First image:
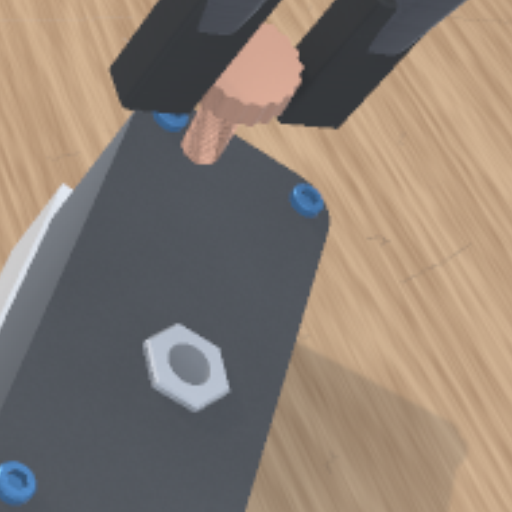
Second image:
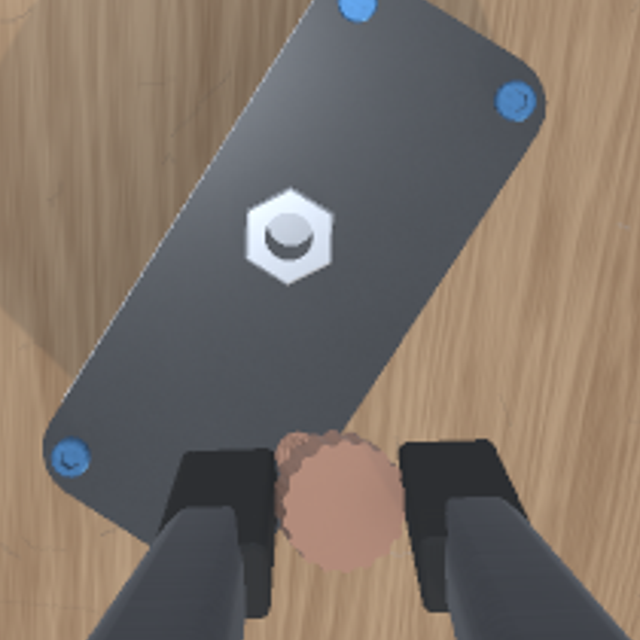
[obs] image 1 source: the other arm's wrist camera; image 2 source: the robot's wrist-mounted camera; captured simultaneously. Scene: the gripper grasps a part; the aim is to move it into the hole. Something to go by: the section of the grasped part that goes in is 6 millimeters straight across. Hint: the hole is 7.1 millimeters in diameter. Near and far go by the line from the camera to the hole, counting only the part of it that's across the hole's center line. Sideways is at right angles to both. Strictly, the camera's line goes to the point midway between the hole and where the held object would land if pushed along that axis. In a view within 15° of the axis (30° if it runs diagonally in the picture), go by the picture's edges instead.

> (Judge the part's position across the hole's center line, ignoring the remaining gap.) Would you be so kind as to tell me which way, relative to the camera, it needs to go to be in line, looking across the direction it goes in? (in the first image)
Toward the camera
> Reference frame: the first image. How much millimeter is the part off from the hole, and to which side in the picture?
19.6 mm to the left
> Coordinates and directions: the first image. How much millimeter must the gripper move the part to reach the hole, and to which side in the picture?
19.6 mm to the right
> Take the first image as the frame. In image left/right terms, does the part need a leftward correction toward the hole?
No
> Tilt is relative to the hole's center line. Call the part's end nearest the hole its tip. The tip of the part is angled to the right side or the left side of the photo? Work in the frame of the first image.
It is angled to the right side.
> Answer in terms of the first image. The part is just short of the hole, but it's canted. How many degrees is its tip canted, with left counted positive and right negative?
-5°
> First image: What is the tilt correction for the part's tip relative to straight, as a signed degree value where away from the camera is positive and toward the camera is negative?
-15°
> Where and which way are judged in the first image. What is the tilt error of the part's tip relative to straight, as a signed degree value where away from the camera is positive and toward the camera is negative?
+15°
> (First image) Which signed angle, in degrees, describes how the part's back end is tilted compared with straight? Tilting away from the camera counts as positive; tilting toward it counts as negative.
-15°
